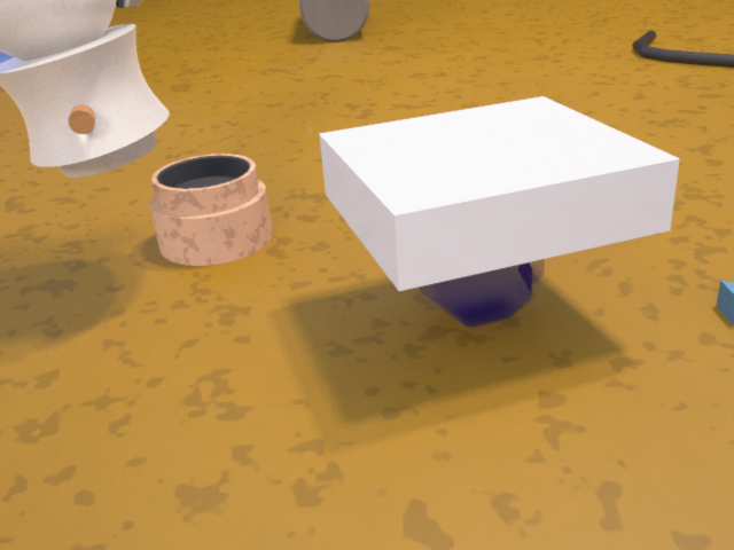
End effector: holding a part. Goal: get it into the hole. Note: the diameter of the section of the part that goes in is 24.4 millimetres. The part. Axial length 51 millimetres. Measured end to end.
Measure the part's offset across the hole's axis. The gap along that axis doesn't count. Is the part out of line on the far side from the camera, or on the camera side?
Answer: On the camera side, 17.0 mm.
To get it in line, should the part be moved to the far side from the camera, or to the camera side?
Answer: To the far side from the camera, 17.0 mm.
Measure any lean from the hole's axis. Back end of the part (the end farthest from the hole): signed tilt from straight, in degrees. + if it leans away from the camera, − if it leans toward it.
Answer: 4°
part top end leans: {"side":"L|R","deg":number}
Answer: {"side":"L","deg":10}
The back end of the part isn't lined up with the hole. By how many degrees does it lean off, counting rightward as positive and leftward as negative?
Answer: -10°
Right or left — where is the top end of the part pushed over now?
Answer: It is pushed over to the left.
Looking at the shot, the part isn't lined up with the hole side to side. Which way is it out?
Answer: Left
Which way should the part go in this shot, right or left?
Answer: It should go right.
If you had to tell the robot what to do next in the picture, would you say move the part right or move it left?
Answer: I'd say move it right.
